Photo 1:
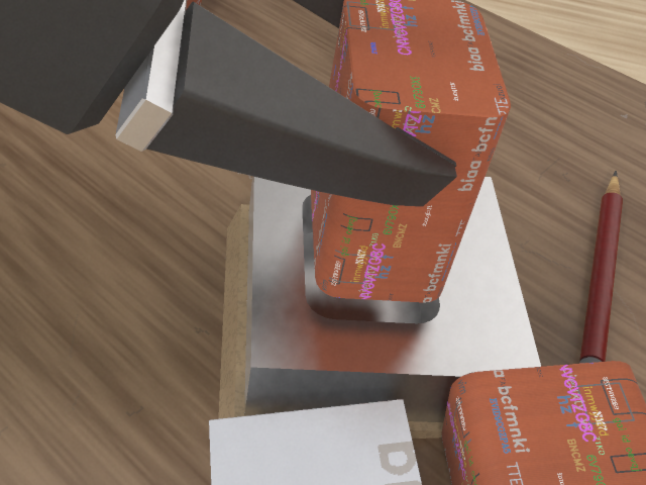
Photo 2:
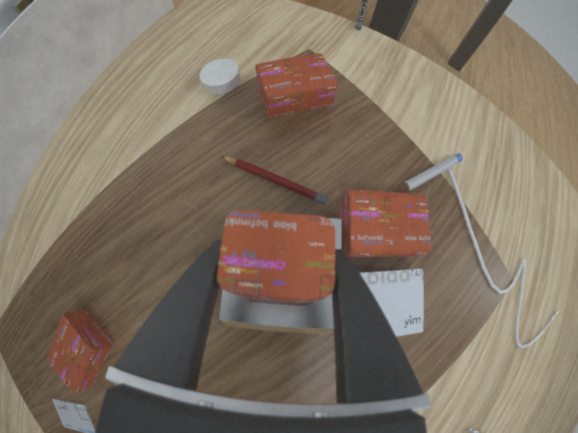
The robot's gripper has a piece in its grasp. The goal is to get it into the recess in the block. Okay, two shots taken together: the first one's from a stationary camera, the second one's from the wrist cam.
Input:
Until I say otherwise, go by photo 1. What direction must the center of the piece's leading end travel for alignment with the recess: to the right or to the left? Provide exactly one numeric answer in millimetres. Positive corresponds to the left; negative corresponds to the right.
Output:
0.3
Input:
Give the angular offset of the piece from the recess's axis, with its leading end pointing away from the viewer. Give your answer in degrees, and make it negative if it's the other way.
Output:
-0.4
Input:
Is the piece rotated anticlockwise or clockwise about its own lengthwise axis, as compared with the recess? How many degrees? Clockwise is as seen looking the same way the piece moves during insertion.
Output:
0.0°
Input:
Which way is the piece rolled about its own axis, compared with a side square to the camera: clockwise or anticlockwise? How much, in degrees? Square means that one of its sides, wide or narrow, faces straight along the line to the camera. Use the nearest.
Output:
15.4° anticlockwise
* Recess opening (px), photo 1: (368, 253)
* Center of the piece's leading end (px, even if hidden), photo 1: (373, 237)
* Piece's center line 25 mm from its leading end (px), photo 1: (389, 177)
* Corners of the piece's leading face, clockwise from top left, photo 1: (311, 178), (422, 186), (443, 303), (317, 296)
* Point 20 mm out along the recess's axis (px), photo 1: (380, 208)
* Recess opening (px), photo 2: (279, 276)
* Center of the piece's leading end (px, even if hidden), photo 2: (279, 274)
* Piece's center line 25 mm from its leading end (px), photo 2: (278, 268)
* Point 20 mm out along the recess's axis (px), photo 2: (279, 272)
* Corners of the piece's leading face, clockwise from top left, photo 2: (246, 245), (316, 251), (313, 303), (241, 297)
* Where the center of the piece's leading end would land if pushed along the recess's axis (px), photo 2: (279, 275)
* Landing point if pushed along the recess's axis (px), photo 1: (369, 253)
